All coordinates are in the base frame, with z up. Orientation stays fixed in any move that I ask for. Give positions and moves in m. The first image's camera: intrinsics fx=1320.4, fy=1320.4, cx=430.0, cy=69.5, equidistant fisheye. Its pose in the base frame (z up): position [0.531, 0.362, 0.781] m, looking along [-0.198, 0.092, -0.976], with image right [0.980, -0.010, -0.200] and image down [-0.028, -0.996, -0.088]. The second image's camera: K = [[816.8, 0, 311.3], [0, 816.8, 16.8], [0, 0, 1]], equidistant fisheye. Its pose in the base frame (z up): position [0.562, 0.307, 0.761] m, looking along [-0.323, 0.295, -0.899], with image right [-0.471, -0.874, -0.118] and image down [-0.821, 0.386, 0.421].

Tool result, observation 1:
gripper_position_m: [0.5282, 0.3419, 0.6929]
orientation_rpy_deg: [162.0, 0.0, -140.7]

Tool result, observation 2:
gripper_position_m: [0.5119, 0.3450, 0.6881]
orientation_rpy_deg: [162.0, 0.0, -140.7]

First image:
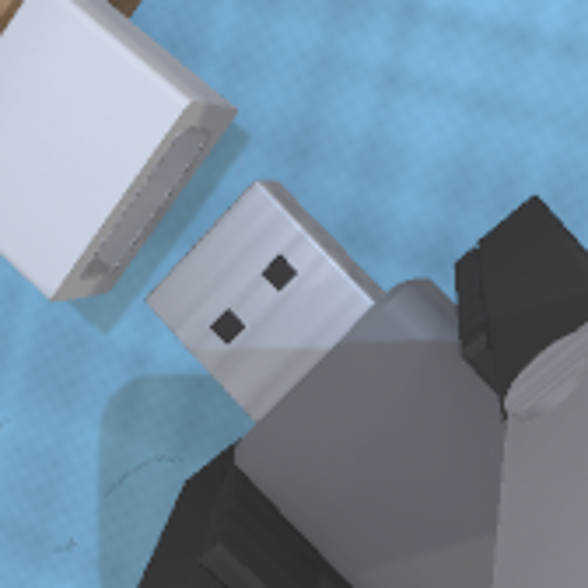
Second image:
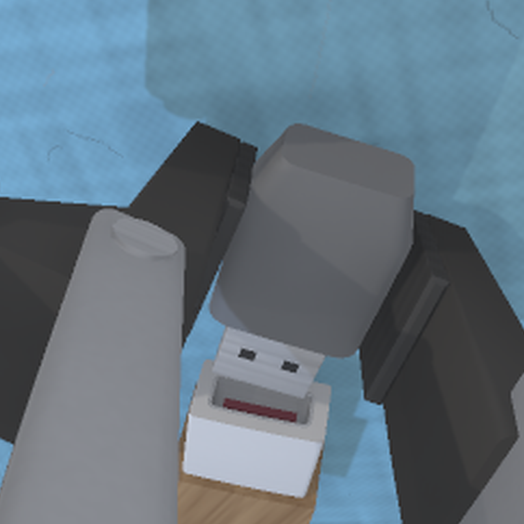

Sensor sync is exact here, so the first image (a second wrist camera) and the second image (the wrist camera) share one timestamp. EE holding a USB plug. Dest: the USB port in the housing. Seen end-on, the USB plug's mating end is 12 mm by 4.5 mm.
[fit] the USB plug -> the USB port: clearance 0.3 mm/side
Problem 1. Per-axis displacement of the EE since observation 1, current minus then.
[-0.0163, 0.0031, -0.0048]
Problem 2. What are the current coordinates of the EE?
[0.5119, 0.3450, 0.6881]
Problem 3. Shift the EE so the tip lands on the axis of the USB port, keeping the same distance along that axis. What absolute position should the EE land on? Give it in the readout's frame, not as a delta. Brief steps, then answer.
Now at [0.5119, 0.3450, 0.6881]
Move by [-0.0006, -0.0007, 0.0004]
x: 0.5119 - 0.0006 = 0.5113
y: 0.3450 - 0.0007 = 0.3443
z: 0.6881 + 0.0004 = 0.6885
Answer: [0.5113, 0.3443, 0.6885]
